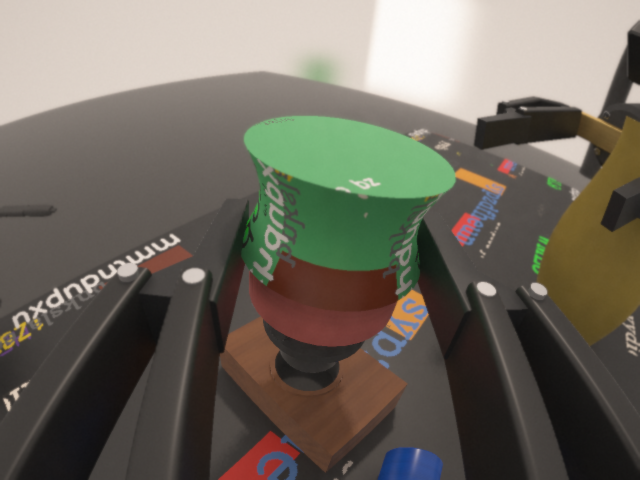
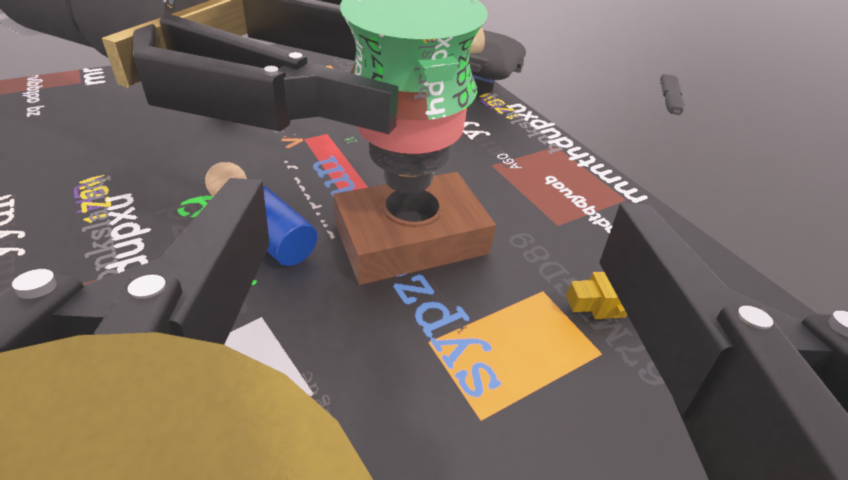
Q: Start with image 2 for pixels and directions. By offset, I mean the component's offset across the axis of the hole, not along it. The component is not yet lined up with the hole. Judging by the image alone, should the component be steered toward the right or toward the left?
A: Toward the right
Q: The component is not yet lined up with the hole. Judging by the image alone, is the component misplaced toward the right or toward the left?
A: Toward the left
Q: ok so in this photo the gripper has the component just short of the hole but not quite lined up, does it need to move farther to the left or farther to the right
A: farther to the right
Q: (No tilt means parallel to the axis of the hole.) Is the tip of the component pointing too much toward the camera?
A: No
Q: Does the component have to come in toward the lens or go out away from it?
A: in
